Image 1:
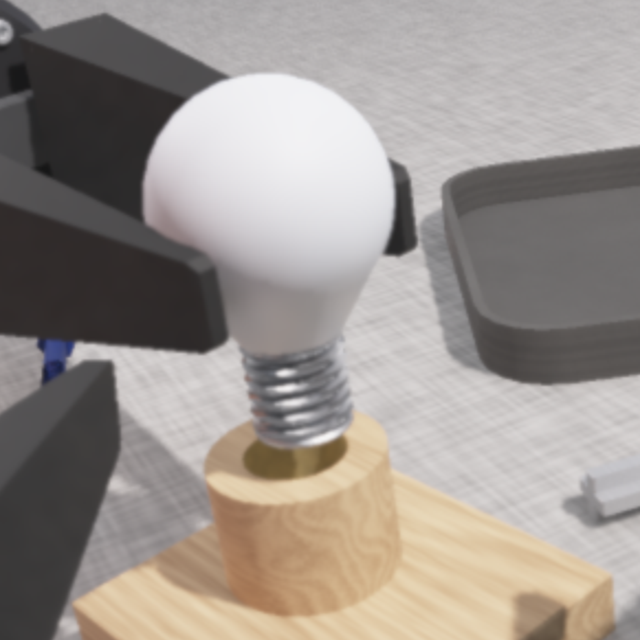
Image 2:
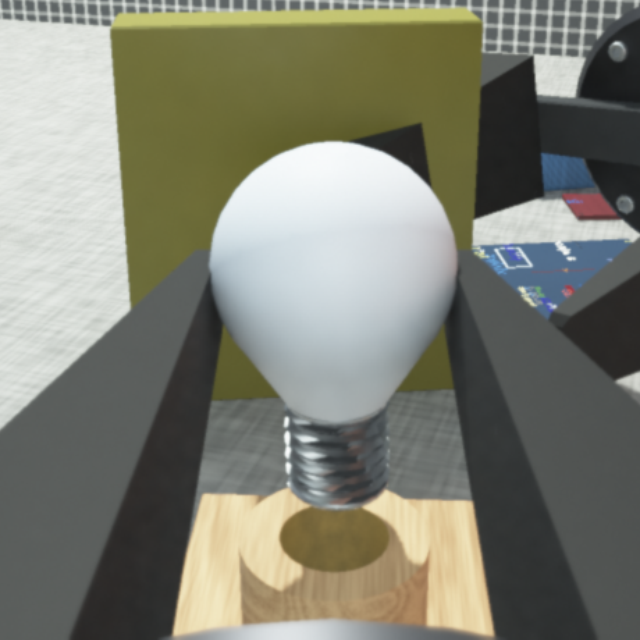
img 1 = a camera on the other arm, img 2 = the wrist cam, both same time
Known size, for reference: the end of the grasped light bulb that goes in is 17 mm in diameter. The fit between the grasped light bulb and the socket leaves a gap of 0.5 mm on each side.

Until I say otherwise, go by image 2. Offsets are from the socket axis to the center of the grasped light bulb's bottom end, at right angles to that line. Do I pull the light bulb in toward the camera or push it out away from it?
Pull it in toward the camera, 4.6 mm.
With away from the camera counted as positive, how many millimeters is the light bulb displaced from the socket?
4.6 mm
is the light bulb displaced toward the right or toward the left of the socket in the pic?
toward the right
